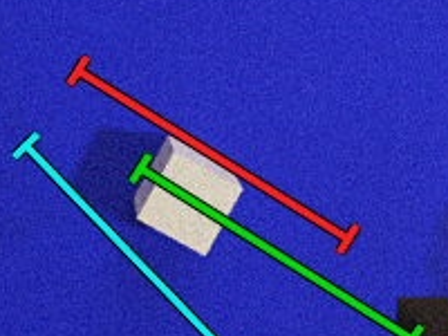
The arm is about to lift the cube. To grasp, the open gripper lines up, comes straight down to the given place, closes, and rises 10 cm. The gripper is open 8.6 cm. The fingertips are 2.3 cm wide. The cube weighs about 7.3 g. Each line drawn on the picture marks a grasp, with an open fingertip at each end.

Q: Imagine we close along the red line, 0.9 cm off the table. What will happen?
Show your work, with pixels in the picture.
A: Open fingertips: (78, 70) and (348, 239)
Way in: clear.
The fingers overlap it by 1.1 cm from their tips.
Width at the pads: 2.0 cm
Once gripped, the pads press on it head-on.
Weight: about 7.3 g
Center of mass: (186, 193), 0.7 cm horizontally from the middle of where it's gripped
The pads can hold that.
Answer: It's held firmly, and lifts cleanly.
